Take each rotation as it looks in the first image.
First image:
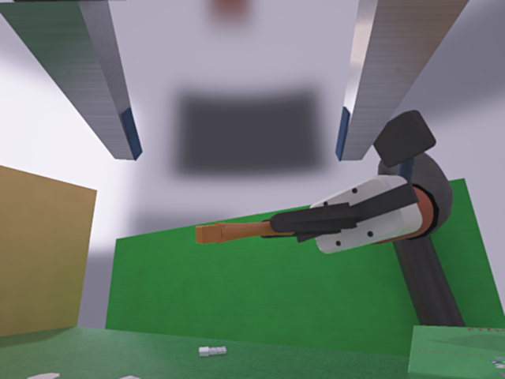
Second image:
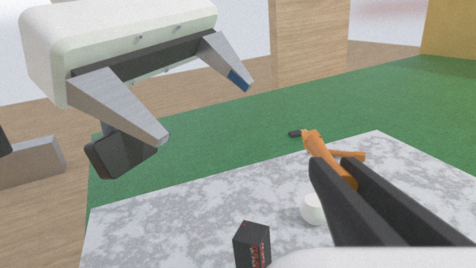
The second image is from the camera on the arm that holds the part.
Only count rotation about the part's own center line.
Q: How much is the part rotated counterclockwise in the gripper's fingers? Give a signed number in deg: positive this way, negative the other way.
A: -15.7

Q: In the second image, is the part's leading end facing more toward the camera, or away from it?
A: Away

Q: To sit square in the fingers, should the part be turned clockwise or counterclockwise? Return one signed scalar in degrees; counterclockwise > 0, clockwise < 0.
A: 15.7

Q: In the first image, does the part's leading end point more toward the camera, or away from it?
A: Toward
